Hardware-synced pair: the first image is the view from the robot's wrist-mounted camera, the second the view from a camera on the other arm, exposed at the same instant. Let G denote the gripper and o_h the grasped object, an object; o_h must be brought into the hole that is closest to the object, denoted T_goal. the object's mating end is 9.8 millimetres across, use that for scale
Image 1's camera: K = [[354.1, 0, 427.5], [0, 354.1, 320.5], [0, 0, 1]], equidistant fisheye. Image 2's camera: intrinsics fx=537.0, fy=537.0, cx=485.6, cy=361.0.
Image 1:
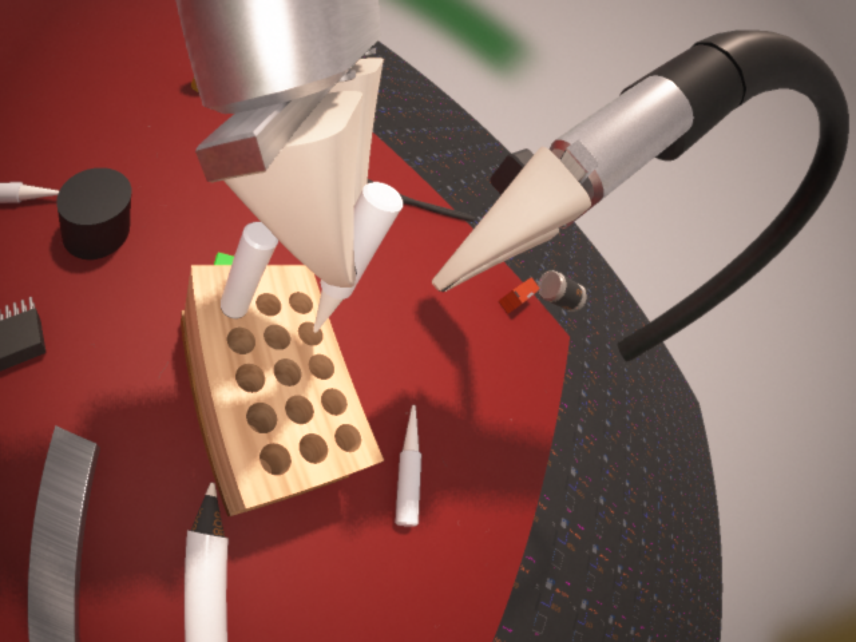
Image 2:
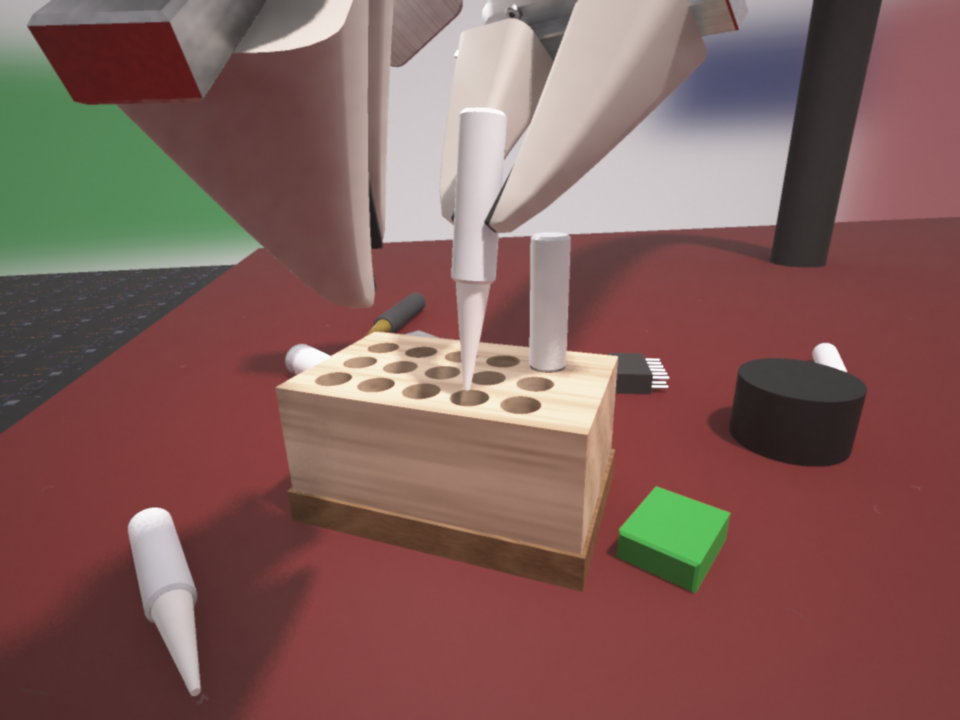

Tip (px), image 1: (315, 330)
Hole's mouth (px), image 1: (310, 333)
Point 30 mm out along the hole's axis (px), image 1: (339, 295)
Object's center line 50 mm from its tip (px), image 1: (353, 252)
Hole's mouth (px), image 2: (469, 397)
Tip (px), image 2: (466, 389)
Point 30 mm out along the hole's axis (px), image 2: (466, 299)
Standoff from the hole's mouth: 3.1 mm
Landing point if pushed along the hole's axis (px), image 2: (467, 398)
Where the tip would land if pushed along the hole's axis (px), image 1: (312, 334)

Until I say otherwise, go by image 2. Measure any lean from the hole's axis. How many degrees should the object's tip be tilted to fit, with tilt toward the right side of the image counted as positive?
5°

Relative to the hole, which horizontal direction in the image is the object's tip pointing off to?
Left

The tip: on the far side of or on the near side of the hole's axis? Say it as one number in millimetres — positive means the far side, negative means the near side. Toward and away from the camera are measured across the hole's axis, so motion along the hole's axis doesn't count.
-0.8

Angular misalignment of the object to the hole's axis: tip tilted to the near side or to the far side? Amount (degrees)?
Near side, 6 deg

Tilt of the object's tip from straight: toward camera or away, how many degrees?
Toward, 6°

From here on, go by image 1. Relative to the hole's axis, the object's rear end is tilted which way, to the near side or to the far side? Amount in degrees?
Near side, 4 deg

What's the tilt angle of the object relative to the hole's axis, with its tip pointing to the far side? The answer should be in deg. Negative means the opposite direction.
4
